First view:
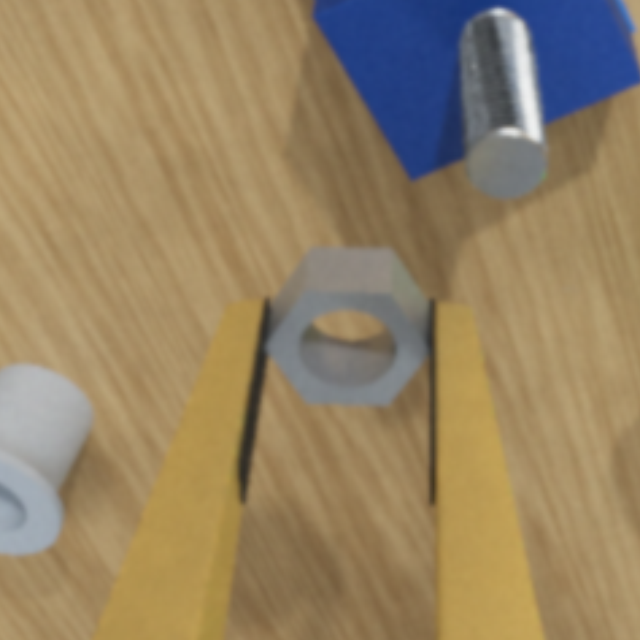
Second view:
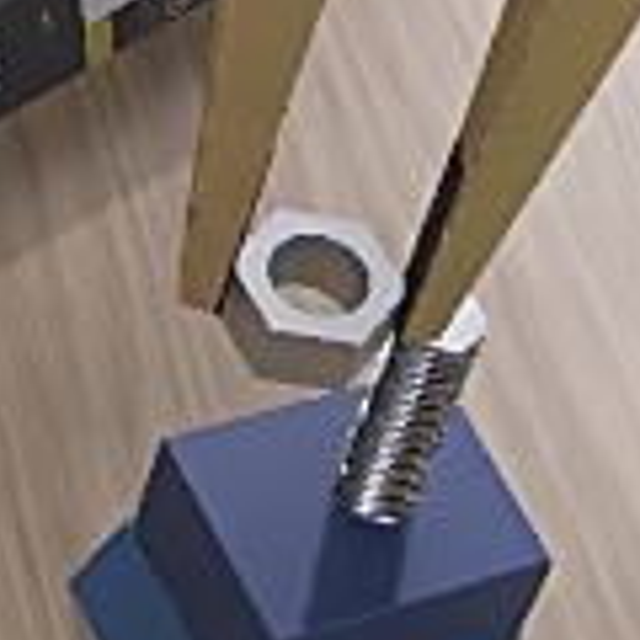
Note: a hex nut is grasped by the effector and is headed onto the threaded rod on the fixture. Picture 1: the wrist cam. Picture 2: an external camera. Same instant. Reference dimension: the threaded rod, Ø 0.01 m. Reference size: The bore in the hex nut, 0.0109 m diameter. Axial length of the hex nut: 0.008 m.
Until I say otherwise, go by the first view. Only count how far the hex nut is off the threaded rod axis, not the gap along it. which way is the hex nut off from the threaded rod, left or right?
left
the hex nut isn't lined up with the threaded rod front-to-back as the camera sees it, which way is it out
back, away from the camera
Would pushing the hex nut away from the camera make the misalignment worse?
Yes
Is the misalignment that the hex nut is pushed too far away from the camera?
Yes
